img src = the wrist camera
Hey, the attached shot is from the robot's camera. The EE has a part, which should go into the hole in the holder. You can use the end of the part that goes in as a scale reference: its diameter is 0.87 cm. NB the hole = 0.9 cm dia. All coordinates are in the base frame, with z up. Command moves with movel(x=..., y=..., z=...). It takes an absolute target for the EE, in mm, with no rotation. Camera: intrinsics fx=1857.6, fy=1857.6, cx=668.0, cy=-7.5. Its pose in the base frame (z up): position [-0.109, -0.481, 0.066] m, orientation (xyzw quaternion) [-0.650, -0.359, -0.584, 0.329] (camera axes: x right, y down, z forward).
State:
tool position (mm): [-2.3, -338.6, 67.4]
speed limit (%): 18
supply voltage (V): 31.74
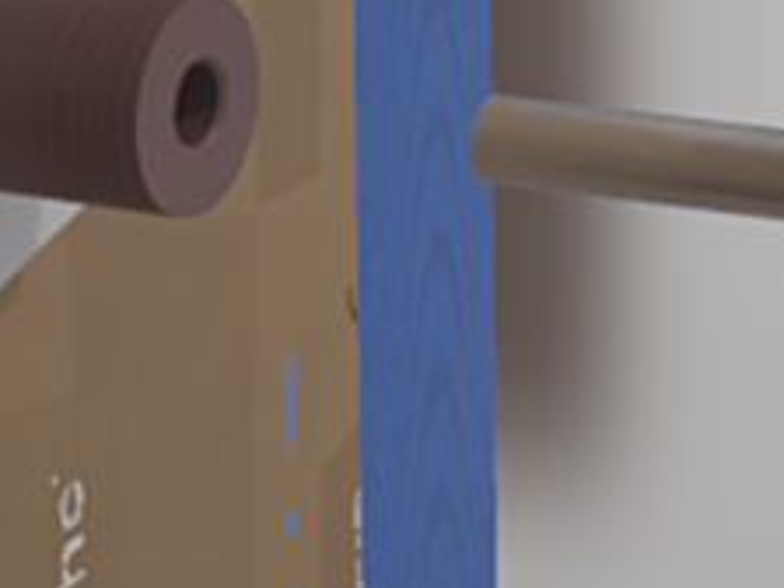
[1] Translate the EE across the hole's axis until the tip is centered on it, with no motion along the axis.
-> movel(x=-2.5, y=-339.2, z=67.3)

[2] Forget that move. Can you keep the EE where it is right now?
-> movel(x=-2.3, y=-338.6, z=67.4)
